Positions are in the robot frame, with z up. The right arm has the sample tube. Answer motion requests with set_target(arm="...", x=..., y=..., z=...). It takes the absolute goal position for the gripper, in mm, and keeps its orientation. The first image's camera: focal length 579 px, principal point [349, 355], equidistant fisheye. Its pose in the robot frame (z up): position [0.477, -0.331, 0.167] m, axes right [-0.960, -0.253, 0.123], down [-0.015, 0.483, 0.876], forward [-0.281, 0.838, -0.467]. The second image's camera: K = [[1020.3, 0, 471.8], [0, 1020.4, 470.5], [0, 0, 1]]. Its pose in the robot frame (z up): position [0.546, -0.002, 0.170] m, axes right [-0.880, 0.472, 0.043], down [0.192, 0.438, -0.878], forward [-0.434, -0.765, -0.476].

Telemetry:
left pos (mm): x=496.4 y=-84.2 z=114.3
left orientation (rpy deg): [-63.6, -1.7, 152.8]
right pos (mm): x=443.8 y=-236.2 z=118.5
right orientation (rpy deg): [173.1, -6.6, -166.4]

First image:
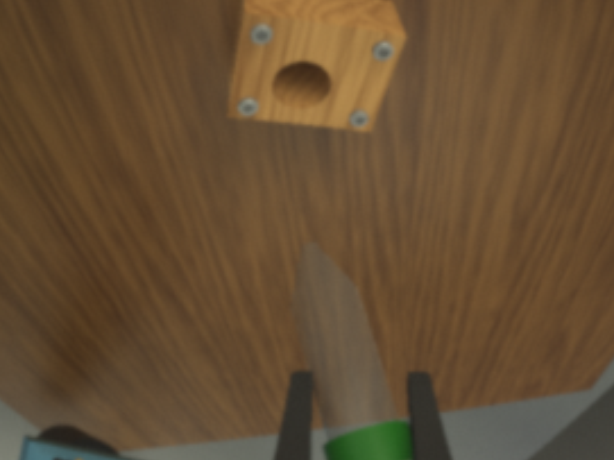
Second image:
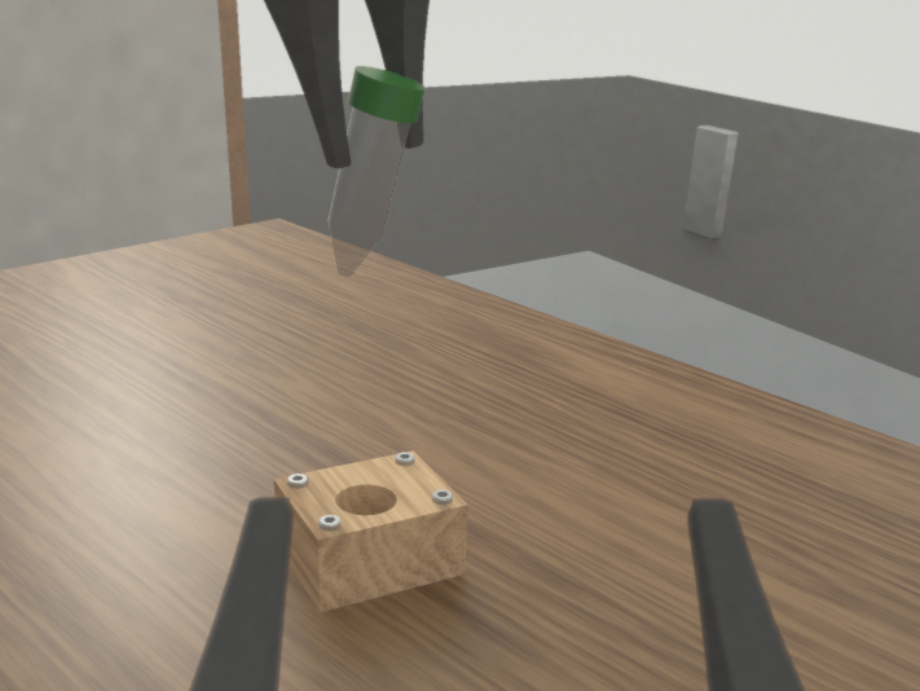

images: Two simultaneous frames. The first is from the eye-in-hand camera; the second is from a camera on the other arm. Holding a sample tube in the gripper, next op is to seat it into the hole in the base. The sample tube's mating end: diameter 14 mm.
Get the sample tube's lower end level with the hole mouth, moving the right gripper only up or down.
set_target(arm="right", x=443.8, y=-236.2, z=53.0)
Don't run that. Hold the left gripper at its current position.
set_target(arm="left", x=496.4, y=-84.2, z=114.3)
